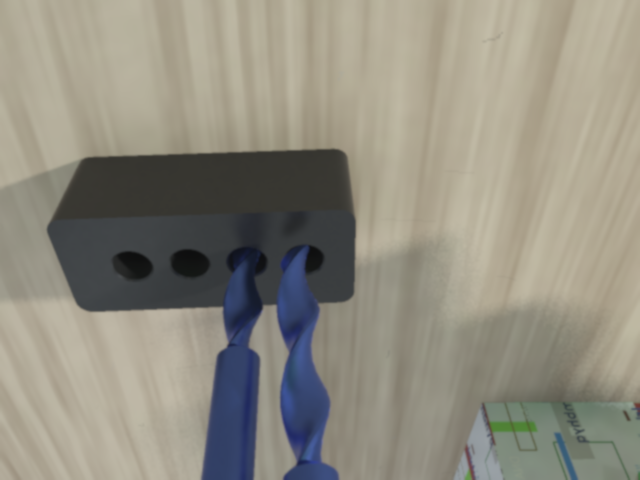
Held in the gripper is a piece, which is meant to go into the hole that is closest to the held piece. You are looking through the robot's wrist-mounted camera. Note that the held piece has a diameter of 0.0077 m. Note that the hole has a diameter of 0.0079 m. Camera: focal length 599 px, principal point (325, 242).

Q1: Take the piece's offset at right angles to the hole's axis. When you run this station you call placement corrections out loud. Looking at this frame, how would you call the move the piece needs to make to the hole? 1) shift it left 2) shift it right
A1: 2
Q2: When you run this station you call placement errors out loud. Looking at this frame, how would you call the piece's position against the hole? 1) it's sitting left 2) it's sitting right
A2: 1
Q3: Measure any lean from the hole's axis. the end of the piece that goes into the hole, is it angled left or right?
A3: left
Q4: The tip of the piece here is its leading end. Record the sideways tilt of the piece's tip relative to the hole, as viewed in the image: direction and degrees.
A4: Left, 3°
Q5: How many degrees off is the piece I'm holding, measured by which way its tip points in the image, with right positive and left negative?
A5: -3°
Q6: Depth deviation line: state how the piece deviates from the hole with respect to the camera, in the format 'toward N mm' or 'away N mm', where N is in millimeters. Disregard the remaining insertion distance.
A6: toward 5.4 mm
